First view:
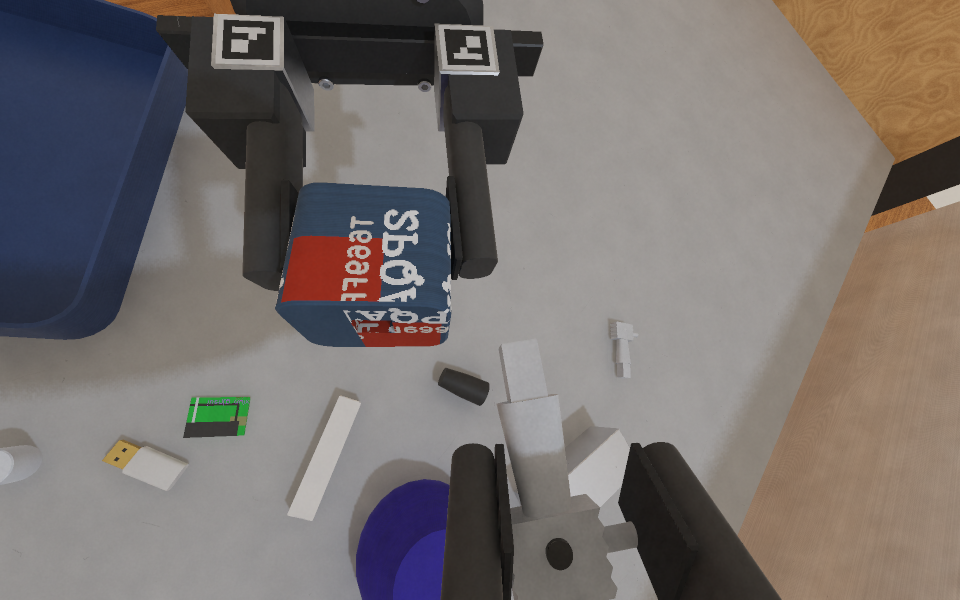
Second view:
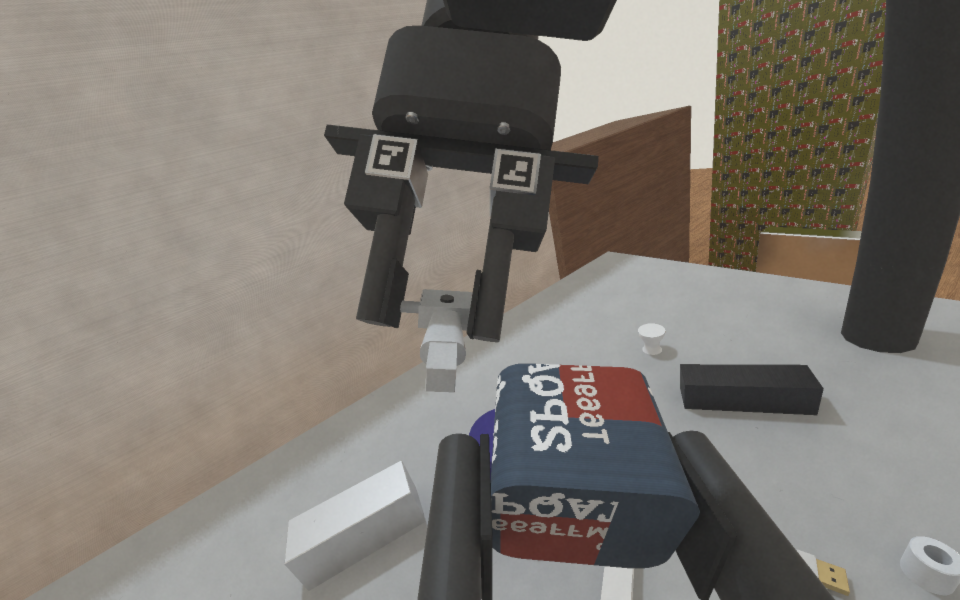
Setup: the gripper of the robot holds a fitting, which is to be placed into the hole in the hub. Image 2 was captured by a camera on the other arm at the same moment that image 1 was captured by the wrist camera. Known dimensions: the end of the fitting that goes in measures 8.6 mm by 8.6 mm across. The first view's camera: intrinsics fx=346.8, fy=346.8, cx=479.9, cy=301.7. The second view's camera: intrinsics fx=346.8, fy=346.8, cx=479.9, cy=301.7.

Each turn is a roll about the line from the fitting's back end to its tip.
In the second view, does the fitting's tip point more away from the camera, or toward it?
toward
